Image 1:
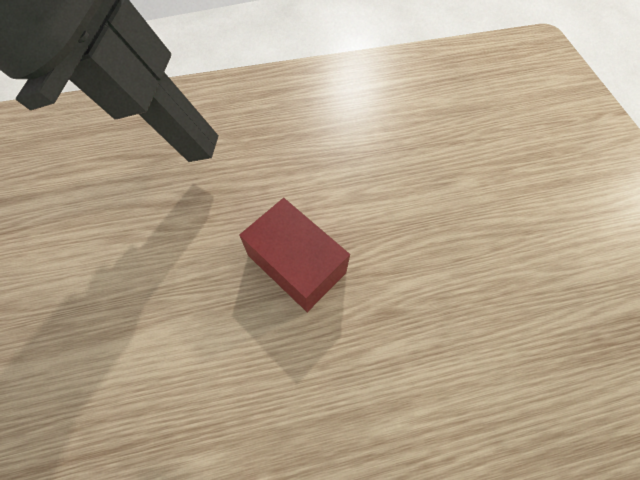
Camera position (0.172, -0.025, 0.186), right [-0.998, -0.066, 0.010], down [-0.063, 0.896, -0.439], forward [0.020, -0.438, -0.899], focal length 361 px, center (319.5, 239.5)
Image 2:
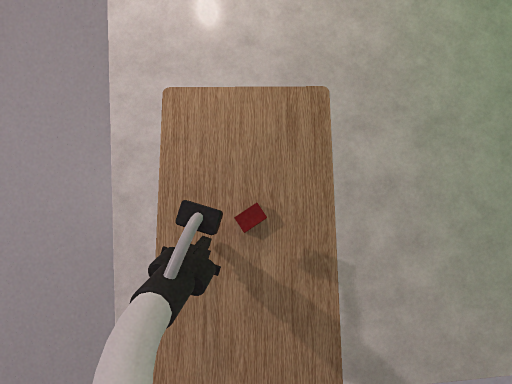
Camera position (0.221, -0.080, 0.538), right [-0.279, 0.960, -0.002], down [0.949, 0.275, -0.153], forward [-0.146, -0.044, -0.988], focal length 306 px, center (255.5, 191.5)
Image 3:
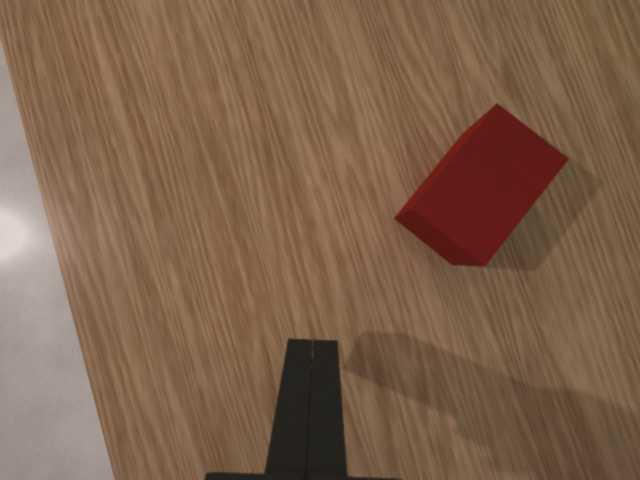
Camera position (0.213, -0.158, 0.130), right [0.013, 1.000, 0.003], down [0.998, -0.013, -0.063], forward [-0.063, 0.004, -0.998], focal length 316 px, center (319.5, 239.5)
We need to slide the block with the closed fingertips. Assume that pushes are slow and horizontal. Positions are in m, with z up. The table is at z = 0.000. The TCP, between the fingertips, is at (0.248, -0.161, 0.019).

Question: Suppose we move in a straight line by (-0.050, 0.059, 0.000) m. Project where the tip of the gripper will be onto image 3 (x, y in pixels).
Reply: (477, 213)

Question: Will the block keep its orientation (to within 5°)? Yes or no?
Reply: No
